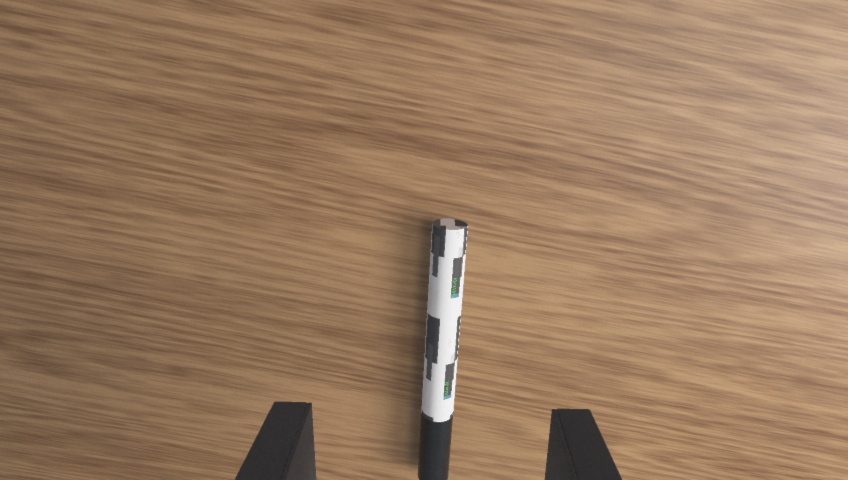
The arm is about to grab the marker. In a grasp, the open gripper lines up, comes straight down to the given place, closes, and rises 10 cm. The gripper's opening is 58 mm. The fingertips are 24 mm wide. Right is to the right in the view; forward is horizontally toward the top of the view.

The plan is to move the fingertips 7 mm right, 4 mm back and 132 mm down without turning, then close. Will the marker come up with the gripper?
Yes
